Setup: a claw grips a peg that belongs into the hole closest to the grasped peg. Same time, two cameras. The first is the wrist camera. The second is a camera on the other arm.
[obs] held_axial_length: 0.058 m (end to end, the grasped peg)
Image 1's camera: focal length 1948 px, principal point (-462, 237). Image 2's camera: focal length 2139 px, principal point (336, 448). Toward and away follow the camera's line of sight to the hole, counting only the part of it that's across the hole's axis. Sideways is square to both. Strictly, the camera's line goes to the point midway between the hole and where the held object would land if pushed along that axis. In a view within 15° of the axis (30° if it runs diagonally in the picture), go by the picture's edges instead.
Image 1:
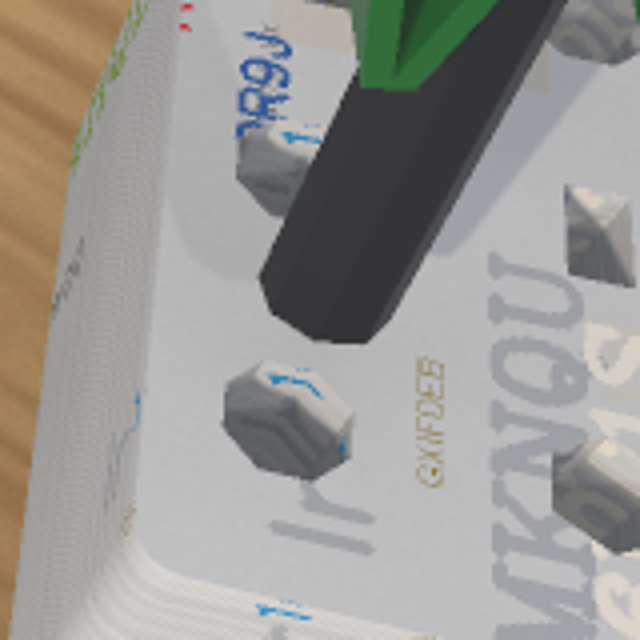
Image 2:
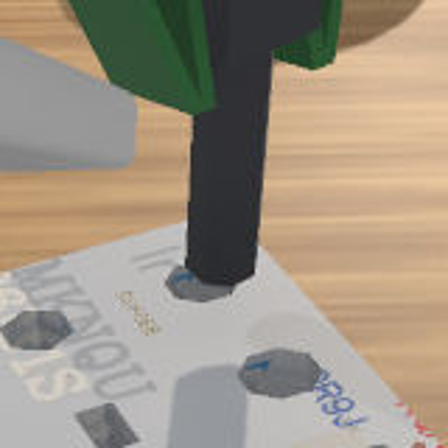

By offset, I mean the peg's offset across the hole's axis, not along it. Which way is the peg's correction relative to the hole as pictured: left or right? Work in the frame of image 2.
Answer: Left

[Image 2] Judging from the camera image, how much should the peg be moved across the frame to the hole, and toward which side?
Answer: 2.8 mm toward the left

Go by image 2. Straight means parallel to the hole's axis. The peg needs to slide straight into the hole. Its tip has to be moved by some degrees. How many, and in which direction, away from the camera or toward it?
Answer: 11 degrees, toward the camera.

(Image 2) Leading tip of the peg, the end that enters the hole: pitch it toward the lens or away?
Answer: Toward the lens

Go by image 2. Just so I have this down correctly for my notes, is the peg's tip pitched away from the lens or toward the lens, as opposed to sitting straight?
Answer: Away

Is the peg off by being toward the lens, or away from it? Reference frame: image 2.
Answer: Toward the lens, 6.5 mm.

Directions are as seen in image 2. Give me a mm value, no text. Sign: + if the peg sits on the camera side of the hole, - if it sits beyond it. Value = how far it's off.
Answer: 6.5

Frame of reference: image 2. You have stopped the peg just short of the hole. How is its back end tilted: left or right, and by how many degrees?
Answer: Right, 5°

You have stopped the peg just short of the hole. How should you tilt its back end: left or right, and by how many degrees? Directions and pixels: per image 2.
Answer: Left, 5°
